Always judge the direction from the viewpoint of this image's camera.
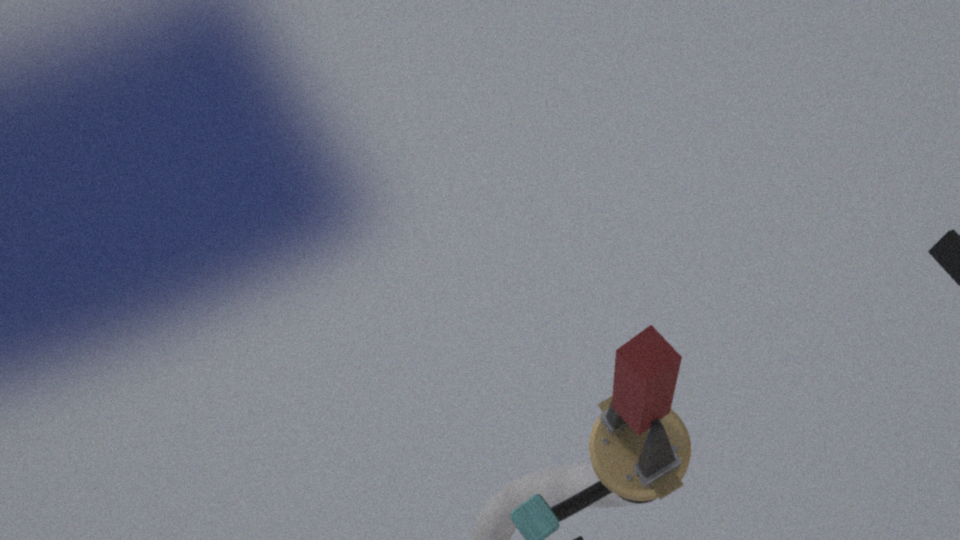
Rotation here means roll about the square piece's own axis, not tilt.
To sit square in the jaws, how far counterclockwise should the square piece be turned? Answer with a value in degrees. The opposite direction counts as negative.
-7
